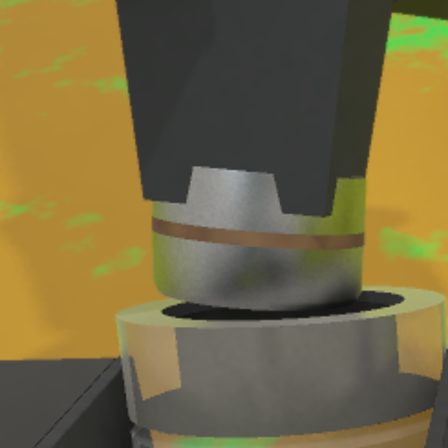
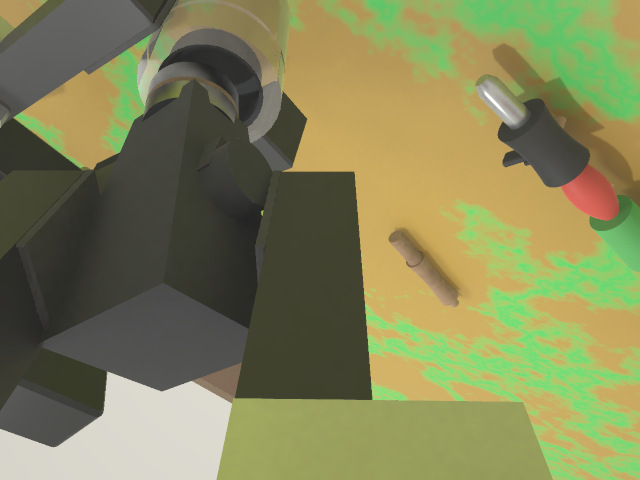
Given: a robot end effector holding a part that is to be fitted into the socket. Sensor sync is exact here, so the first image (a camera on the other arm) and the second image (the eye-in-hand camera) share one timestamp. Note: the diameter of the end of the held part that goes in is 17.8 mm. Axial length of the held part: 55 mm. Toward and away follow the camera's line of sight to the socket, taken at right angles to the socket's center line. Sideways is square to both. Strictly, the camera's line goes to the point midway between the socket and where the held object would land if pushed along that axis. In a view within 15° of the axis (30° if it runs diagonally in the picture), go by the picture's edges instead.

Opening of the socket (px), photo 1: (286, 303)
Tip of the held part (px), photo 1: (259, 294)
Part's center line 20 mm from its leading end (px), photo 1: (264, 56)
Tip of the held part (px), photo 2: (194, 96)
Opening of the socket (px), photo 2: (210, 93)
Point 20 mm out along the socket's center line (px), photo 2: (193, 157)
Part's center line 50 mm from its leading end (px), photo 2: (166, 316)
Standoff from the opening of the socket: 1.2 mm
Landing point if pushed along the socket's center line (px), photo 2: (195, 93)
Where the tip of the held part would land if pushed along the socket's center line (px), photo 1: (260, 307)

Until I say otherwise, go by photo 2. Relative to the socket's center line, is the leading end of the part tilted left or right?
Left

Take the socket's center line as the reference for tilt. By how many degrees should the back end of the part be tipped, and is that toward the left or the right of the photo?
5.4°, toward the left.

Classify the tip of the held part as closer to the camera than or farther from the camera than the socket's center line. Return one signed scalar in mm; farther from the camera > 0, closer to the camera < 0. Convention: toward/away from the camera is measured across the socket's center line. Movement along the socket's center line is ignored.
1.1

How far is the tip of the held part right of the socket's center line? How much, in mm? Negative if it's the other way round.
-2.7

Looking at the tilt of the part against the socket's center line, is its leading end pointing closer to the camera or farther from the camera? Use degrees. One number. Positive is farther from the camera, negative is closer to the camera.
-4.1
